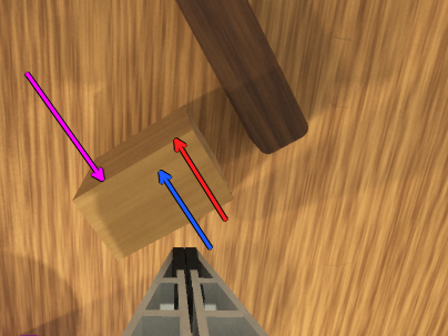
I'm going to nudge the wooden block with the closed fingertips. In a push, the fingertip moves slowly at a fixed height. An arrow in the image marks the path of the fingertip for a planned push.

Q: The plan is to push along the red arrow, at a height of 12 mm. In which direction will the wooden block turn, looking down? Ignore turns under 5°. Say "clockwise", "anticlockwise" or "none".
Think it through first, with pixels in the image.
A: The push goes from (225, 219) to (176, 140).
In the image, it goes mostly up.
The center of mass is at (154, 175). Projected to the push's height, it's at (154, 166).
The push's line passes right of the center of mass.
Pushing up, right of the center of mass, turns it counterclockwise.
Answer: anticlockwise
